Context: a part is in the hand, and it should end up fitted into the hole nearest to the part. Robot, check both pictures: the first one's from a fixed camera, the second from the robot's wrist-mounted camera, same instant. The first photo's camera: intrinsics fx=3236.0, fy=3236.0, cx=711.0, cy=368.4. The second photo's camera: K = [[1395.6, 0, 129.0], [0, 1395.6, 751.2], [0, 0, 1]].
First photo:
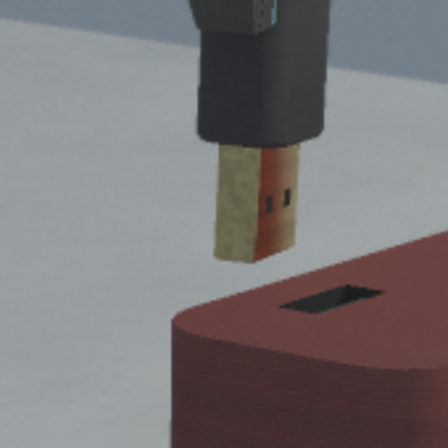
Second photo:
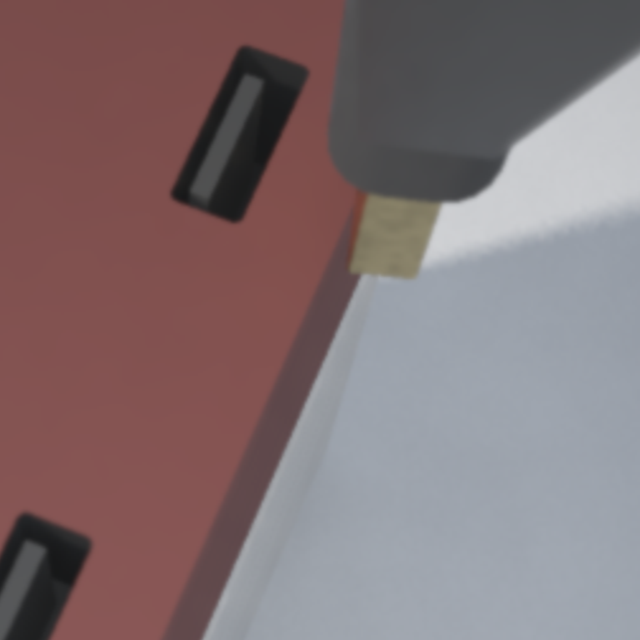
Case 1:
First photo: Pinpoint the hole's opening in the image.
(332, 299)

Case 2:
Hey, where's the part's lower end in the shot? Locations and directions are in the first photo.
(254, 253)

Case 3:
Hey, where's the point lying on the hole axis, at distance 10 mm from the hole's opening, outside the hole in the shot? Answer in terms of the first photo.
(334, 201)

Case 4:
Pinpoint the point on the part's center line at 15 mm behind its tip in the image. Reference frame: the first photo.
(261, 108)

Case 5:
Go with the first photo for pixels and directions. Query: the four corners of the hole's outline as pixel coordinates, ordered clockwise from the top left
(274, 306), (346, 284), (388, 292), (317, 314)

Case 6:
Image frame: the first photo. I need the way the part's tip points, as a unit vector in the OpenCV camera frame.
[-0.08, 0.98, 0.20]

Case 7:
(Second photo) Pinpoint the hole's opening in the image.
(240, 132)

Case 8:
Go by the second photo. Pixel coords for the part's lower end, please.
(391, 189)

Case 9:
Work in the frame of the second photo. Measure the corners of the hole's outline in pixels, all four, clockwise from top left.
(240, 42), (312, 68), (240, 226), (166, 198)

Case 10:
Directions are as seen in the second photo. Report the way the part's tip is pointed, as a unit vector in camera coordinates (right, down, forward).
[0.03, 0.15, 0.99]

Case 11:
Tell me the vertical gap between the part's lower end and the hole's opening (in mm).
3

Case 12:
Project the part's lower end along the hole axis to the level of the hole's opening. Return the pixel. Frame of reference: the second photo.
(384, 215)

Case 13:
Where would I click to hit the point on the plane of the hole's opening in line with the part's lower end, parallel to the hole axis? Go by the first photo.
(254, 279)

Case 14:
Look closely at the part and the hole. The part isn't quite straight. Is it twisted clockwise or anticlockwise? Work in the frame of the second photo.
anticlockwise

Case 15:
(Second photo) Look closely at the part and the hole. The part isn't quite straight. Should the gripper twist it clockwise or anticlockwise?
clockwise

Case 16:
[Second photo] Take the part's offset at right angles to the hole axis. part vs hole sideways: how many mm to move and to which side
10 mm, left

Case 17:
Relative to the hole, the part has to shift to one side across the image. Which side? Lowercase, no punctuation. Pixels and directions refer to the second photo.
left

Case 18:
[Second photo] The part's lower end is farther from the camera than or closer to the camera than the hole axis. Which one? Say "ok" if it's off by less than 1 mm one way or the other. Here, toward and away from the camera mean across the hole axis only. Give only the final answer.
Closer

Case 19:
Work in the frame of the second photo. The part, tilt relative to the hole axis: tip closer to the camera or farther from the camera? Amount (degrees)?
3° farther

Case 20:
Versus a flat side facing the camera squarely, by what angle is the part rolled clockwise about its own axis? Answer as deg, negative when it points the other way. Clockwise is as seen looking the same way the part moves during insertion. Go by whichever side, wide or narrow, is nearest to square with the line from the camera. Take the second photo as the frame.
-8

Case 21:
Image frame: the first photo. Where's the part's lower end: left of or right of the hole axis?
Left

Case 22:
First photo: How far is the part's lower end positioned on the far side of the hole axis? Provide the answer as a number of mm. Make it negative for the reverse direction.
+8
